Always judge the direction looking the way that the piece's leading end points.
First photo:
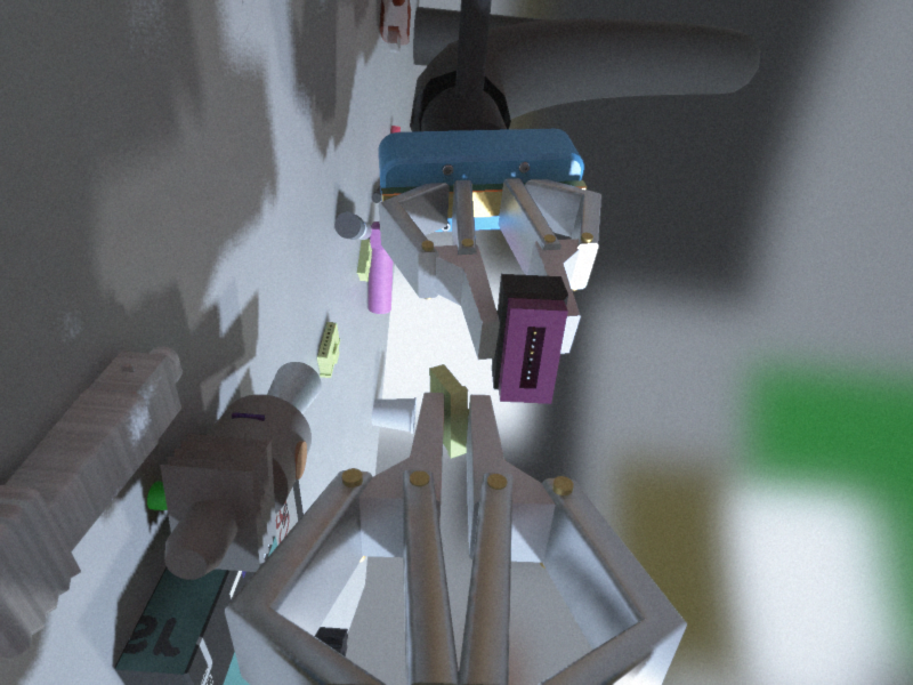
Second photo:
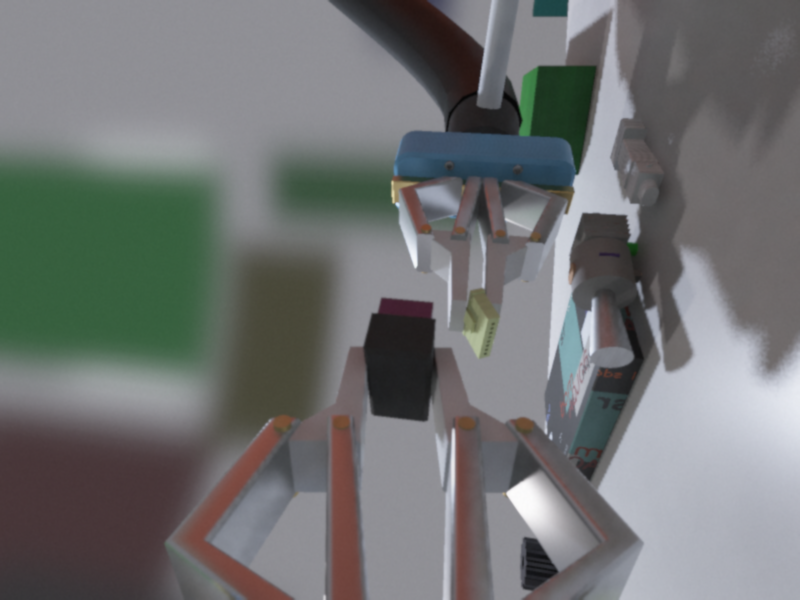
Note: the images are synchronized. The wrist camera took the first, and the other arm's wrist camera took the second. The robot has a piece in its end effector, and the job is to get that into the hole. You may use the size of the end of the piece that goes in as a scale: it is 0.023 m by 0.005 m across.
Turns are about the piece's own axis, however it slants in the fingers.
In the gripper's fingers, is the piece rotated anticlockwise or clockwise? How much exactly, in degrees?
3 degrees anticlockwise
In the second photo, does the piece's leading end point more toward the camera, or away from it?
Toward
